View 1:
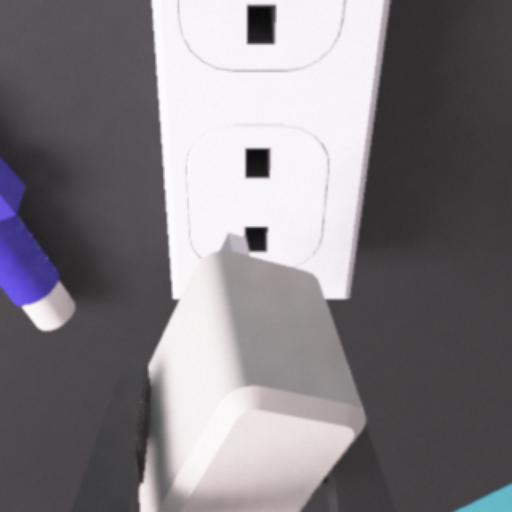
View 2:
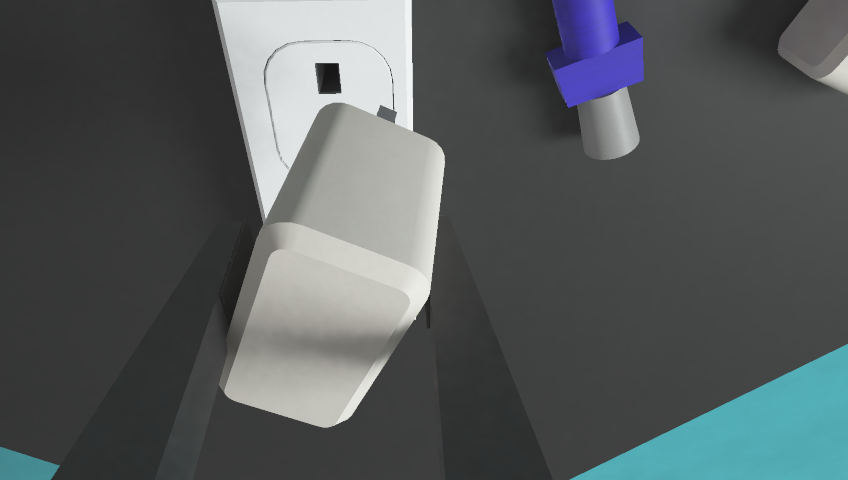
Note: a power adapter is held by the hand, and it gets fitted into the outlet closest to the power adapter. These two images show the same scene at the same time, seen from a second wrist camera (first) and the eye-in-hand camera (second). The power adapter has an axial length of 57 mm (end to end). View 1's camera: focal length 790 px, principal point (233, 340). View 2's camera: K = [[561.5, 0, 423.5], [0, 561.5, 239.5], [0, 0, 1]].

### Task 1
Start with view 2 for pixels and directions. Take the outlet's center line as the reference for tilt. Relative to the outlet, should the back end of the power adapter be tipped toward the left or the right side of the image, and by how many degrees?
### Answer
Toward the right side, 7 degrees
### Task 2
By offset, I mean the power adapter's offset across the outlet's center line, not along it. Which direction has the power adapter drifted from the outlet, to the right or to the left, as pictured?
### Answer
It has drifted to the right.
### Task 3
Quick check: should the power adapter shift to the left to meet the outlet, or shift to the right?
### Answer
It should shift to the left.
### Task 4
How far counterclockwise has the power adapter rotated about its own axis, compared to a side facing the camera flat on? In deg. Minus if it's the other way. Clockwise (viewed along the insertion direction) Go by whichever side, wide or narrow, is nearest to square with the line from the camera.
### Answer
-5
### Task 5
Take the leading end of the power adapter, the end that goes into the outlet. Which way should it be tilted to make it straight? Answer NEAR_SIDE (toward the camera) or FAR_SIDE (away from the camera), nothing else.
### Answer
FAR_SIDE
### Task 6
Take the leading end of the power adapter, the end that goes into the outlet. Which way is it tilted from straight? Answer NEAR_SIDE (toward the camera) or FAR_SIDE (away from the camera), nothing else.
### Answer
NEAR_SIDE
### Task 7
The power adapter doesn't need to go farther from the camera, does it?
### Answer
Yes, it does.
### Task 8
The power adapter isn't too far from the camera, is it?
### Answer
No, it isn't.
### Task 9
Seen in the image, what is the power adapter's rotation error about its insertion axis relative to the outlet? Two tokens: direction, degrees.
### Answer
clockwise 23
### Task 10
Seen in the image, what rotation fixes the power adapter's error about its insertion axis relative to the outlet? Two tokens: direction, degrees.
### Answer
anticlockwise 23
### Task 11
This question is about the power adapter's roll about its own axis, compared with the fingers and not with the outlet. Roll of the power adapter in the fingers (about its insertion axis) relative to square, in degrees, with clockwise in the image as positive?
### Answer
23°
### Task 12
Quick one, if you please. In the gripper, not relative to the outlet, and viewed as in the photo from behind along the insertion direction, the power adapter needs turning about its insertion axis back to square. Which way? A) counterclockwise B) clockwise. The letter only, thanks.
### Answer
A
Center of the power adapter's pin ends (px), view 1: (211, 283)
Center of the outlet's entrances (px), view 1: (256, 203)
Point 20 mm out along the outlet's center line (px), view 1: (258, 254)
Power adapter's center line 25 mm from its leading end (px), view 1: (225, 362)
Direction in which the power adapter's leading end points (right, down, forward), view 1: [-0.14, -0.68, 0.72]
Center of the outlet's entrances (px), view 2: (332, 117)
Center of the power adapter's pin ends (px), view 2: (367, 156)
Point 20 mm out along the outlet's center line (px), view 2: (326, 154)
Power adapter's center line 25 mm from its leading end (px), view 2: (347, 223)
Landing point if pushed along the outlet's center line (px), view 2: (370, 106)
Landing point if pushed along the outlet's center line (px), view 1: (213, 213)
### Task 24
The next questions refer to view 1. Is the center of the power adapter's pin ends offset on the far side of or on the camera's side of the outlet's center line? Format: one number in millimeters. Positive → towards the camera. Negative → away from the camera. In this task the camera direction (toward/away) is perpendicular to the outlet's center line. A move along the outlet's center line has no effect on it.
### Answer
-2.9
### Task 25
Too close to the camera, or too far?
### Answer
Too far.
